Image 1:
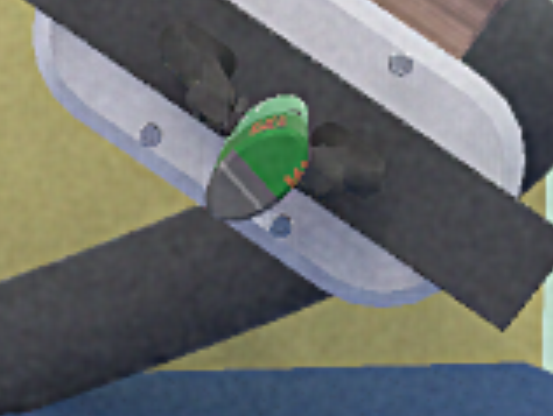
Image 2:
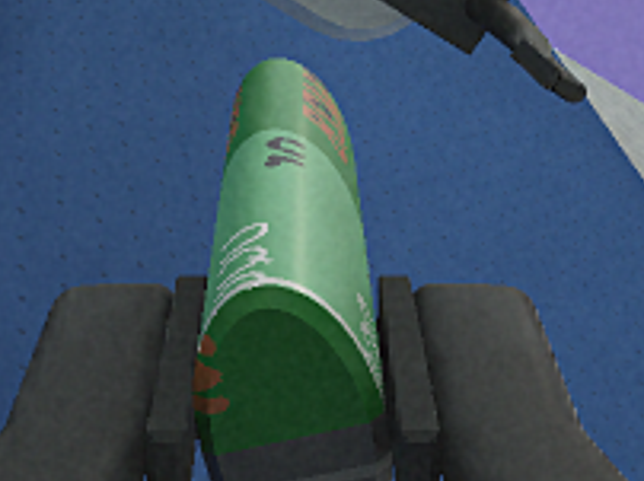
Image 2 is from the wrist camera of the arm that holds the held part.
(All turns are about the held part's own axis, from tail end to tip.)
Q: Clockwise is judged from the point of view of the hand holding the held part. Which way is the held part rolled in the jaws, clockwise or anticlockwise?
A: Anticlockwise
